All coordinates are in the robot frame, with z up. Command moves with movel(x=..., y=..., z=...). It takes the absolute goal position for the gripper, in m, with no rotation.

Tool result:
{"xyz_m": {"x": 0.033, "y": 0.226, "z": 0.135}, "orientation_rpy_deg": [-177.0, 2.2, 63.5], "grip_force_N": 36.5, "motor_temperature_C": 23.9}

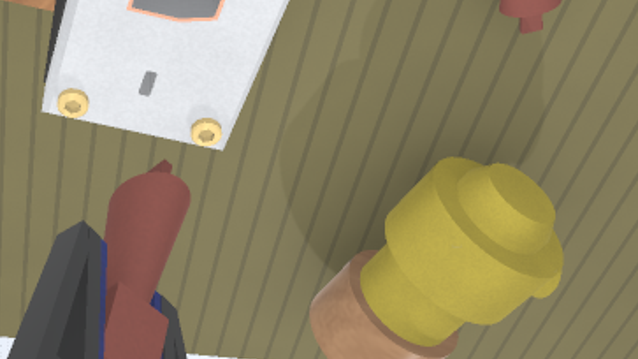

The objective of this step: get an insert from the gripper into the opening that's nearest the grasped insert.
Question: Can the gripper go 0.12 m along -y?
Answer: movel(x=0.033, y=0.106, z=0.135)
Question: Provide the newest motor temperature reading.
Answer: 23.9 C
